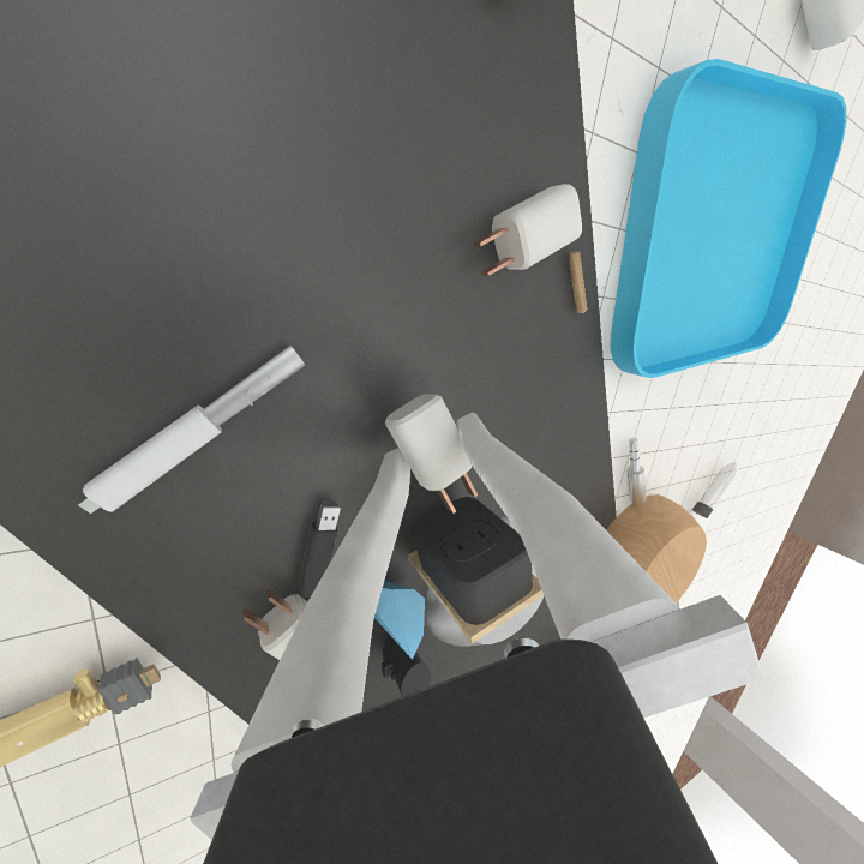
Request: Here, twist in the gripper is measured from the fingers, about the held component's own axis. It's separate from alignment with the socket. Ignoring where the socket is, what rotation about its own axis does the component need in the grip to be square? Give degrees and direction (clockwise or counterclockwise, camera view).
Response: 25.7° clockwise
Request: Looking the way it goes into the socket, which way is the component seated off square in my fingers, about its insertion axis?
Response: Counterclockwise
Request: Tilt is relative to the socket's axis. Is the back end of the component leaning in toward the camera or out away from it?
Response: away
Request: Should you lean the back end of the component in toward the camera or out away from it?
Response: toward
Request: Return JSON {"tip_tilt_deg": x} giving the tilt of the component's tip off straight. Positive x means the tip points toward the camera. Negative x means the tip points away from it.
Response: {"tip_tilt_deg": 8.7}
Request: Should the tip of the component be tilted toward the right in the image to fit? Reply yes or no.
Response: no
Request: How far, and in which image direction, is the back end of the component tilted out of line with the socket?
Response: 16.4° to the left
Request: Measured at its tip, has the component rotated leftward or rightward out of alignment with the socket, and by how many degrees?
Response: Rightward, 16.4°
